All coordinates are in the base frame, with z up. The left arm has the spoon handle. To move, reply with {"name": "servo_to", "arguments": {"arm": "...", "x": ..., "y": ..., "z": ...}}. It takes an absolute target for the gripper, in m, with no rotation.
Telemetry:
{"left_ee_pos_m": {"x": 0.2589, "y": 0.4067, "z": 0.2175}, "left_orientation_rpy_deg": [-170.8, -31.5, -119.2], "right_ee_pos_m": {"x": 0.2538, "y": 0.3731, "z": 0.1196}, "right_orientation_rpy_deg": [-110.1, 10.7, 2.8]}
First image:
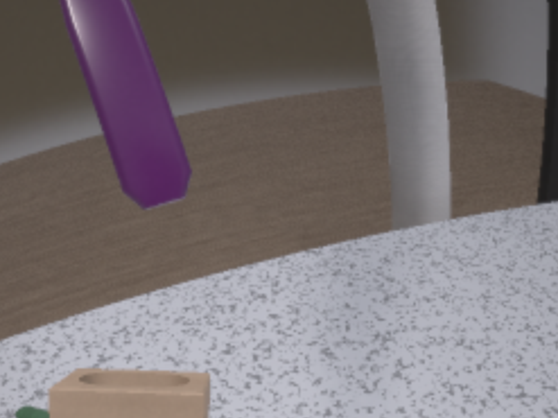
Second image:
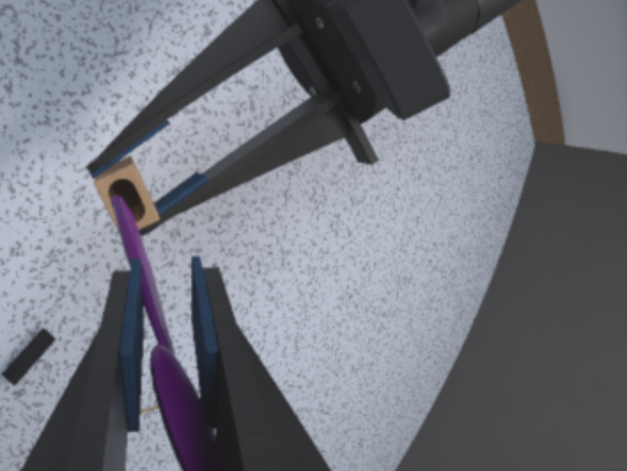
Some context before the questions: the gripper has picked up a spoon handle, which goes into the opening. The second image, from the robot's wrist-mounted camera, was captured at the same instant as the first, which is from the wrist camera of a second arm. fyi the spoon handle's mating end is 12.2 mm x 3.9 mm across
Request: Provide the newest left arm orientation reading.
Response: [-170.8, -31.5, -119.2]
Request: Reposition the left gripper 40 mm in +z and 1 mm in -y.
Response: {"name": "servo_to", "arguments": {"arm": "left", "x": 0.2589, "y": 0.4057, "z": 0.2575}}
